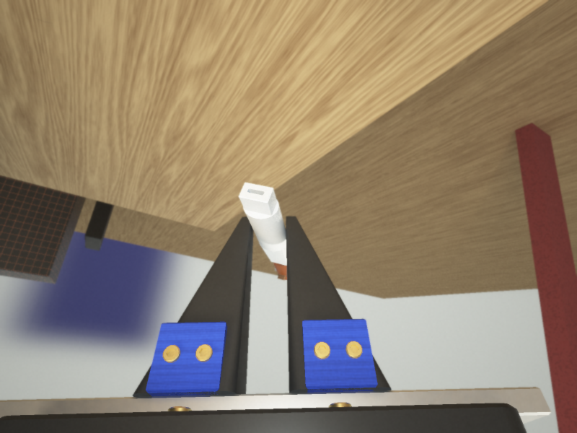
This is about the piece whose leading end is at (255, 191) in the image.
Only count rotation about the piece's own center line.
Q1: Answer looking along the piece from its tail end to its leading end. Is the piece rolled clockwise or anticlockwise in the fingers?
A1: Anticlockwise

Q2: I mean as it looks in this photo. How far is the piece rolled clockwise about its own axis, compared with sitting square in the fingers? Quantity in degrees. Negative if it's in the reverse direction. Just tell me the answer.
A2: 18.7
